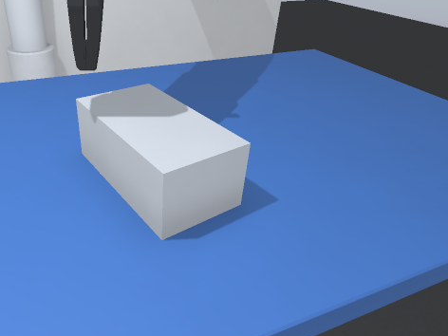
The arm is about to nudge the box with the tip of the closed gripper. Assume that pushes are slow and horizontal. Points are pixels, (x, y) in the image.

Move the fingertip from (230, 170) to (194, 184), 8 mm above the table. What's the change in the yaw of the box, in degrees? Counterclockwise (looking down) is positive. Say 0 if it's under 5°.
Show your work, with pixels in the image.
In the image, it goes mostly left.
The center of mass is at (154, 149). Projected to the push's height, it's at (154, 170).
The push's line passes below the center of mass.
Pushing left, below the center of mass, turns it clockwise.
Answer: -16
